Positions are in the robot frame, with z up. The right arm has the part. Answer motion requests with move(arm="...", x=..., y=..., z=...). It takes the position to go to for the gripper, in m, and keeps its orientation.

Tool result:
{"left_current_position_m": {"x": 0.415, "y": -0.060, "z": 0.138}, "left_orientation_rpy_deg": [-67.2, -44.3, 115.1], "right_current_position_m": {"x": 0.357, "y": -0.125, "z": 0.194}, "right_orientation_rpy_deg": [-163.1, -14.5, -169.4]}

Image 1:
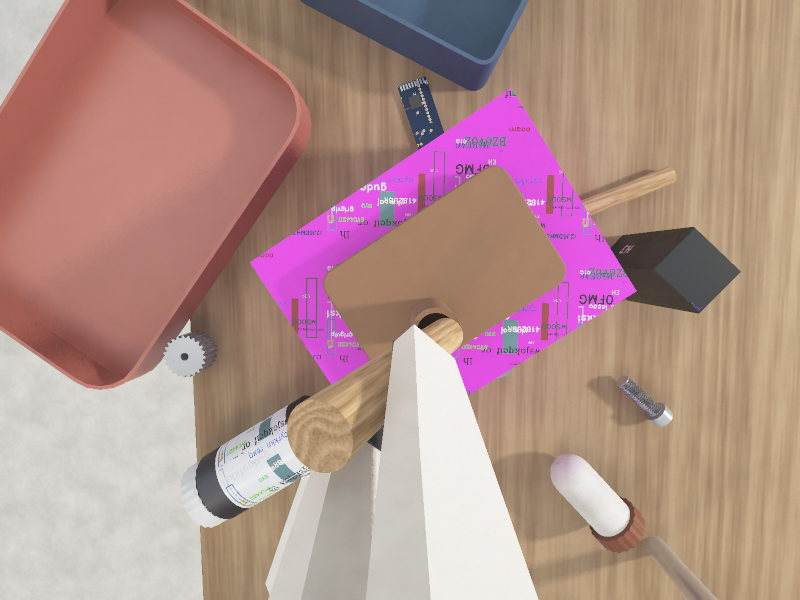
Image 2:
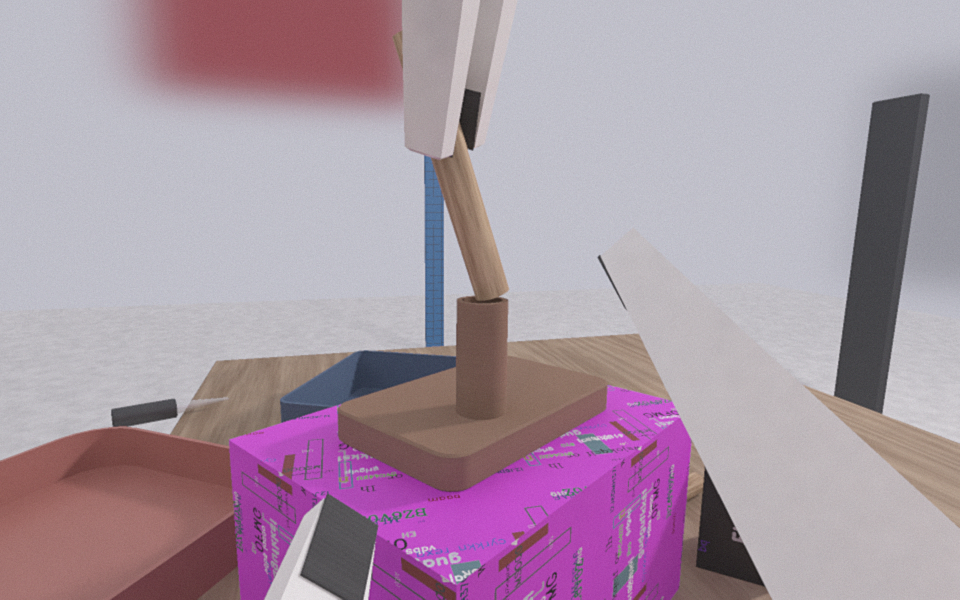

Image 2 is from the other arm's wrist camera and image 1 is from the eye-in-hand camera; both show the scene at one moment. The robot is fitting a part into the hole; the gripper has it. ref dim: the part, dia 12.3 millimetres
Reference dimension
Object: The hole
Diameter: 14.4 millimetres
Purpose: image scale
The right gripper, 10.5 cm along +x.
move(arm="right", x=0.462, y=-0.125, z=0.194)
